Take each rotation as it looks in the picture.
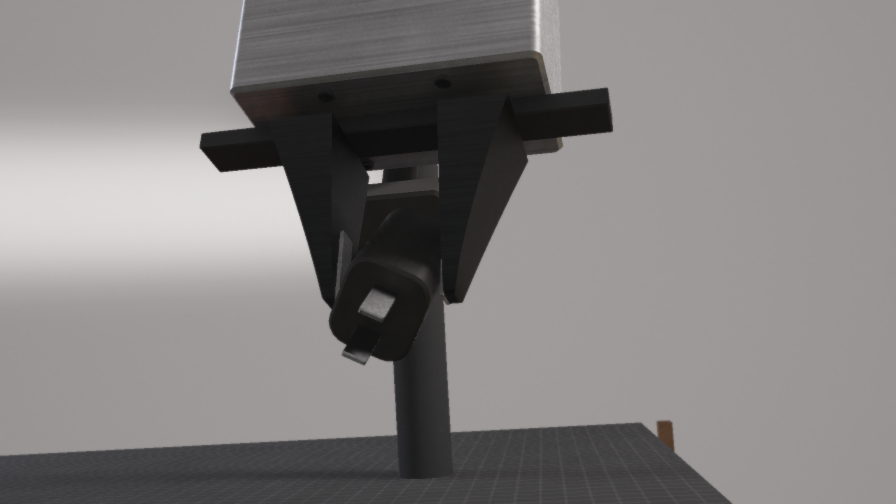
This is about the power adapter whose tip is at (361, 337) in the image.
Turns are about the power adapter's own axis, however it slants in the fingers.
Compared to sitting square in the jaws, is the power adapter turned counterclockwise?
No
